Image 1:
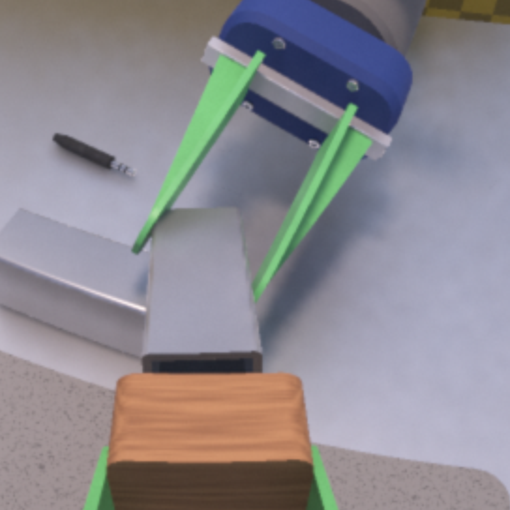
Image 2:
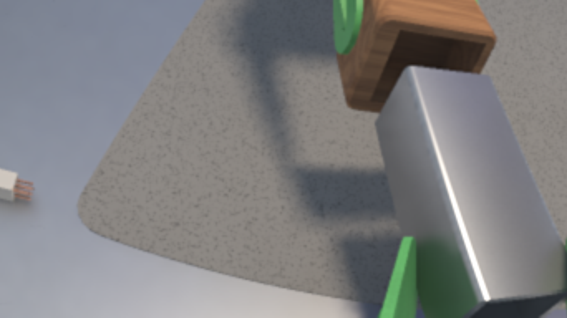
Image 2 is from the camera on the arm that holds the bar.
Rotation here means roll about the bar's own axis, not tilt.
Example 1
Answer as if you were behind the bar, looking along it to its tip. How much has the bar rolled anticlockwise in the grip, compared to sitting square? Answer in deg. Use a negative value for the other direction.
-28
